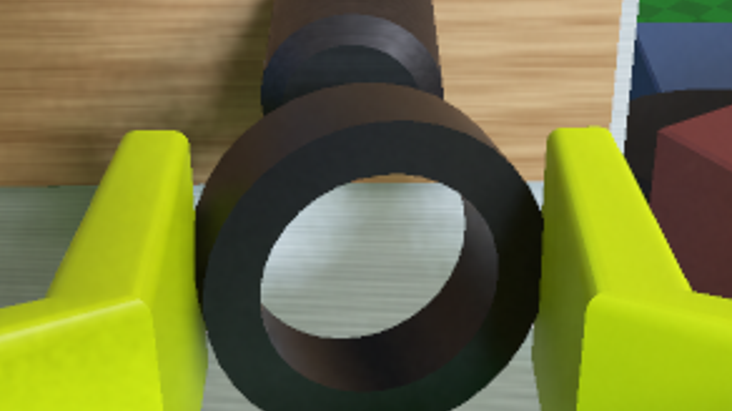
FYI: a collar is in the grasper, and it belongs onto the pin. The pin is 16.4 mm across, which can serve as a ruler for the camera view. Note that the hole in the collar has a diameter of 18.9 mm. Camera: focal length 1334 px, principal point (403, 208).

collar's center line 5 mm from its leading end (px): (370, 266)

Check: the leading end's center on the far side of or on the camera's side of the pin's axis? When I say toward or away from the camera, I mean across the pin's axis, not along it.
far side

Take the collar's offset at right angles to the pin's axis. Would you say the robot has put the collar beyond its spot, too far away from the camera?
Yes
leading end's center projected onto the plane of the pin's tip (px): (356, 166)

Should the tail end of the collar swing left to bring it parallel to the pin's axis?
yes

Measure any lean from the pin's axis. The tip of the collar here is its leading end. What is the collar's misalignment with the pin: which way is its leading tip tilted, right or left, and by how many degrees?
Left, 14 degrees
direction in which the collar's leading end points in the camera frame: [-0.26, -0.42, 0.87]
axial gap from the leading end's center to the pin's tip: 12.4 mm
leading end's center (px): (355, 238)

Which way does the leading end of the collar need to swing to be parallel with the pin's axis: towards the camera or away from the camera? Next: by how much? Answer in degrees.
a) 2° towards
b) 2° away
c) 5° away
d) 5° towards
d

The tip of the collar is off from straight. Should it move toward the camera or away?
toward

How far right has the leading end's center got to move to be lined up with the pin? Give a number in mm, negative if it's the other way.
-0.4
